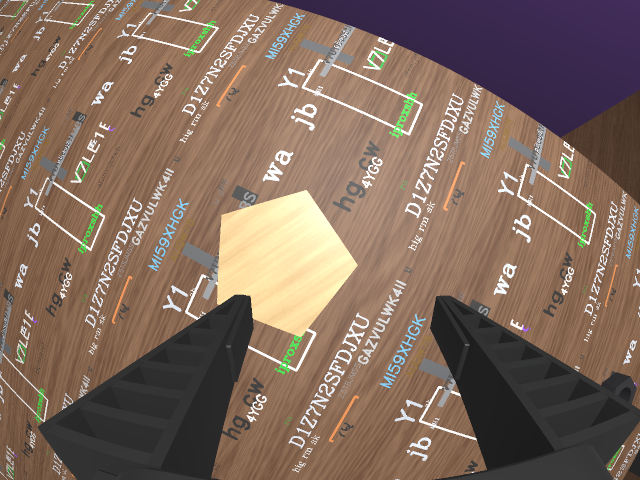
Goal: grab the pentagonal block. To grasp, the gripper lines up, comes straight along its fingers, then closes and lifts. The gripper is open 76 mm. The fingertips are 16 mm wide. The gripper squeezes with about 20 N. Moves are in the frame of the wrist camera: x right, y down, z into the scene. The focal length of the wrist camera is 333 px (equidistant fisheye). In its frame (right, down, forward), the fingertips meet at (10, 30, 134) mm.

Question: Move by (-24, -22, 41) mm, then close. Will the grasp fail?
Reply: No.
